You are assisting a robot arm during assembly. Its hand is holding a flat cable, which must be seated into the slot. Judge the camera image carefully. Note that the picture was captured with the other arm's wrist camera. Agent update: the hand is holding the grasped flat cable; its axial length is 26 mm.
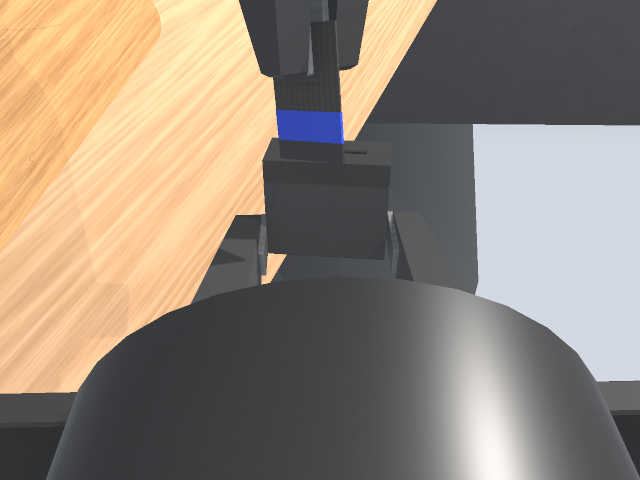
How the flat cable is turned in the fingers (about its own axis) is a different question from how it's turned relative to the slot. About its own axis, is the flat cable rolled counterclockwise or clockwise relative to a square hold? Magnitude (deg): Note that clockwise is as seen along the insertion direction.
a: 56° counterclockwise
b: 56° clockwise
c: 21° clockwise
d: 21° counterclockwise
d

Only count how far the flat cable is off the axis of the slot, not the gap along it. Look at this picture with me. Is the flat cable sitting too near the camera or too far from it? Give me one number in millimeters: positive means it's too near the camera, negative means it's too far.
+9.6 mm

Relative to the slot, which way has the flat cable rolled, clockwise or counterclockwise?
Clockwise

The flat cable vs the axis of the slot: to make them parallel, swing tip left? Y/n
Yes

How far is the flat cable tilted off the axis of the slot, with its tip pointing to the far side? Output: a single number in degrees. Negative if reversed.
-11

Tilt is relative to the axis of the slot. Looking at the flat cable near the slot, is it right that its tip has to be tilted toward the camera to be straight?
No

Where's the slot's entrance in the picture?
[328, 150]

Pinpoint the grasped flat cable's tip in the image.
[311, 160]

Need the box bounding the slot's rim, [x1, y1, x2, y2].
[291, 148, 365, 153]

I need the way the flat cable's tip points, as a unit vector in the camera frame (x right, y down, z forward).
[0.07, 0.93, 0.37]

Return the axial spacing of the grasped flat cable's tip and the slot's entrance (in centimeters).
0.21 cm

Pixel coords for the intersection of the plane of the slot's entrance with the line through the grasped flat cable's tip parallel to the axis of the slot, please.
[311, 170]
